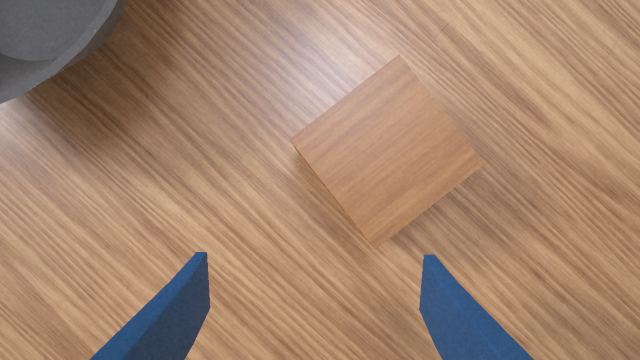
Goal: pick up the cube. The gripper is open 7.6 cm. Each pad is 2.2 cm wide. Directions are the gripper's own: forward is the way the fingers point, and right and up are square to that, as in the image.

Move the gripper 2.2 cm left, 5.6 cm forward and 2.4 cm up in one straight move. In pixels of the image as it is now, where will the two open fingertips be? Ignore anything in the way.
(189, 177) and (349, 179)

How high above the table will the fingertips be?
1.4 cm

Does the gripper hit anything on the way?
Yes
